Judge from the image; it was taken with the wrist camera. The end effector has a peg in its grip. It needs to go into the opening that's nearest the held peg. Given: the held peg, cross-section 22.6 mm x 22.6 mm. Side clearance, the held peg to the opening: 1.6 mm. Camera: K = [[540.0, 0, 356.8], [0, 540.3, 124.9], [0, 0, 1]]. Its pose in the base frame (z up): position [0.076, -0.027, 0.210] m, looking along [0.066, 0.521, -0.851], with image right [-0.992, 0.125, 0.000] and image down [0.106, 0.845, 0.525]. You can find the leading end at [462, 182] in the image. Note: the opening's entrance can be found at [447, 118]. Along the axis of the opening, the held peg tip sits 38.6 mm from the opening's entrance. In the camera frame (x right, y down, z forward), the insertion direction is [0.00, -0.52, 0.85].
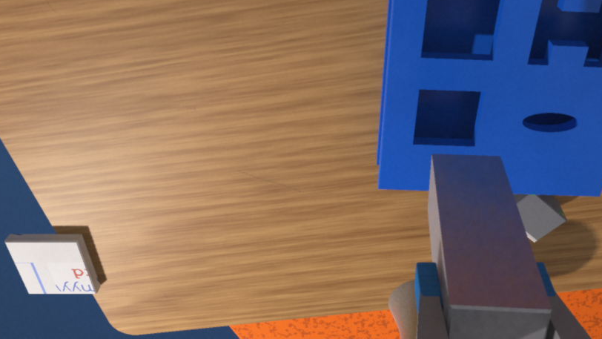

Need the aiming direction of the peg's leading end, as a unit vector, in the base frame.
[-0.05, 0.08, -1.00]
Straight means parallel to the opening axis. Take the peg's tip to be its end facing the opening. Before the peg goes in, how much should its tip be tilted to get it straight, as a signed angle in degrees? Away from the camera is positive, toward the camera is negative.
-5°
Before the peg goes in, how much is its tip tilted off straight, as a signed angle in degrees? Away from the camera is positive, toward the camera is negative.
+5°
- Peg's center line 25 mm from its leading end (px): [471, 228]
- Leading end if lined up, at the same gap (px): [464, 177]
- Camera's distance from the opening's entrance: 22.0 cm
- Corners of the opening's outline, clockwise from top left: [419, 89], [485, 91], [474, 146], [412, 144]
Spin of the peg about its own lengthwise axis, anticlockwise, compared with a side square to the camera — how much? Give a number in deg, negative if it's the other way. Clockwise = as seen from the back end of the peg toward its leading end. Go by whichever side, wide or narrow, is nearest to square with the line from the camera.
-15
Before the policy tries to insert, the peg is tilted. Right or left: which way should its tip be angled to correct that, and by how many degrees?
Left, 2 degrees
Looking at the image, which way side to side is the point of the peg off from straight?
Right
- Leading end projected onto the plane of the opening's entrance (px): [446, 123]
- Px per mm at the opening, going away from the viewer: 2.1
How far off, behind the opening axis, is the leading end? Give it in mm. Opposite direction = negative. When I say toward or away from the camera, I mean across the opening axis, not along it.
+2.1
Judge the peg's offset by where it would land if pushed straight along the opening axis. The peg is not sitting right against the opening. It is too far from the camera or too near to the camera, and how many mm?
Too far from the camera, by 2.1 mm.
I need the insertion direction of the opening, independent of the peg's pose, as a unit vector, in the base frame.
[0.00, 0.00, -1.00]
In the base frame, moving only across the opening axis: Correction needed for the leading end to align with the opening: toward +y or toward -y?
-y
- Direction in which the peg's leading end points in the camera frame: [0.06, -0.46, 0.89]
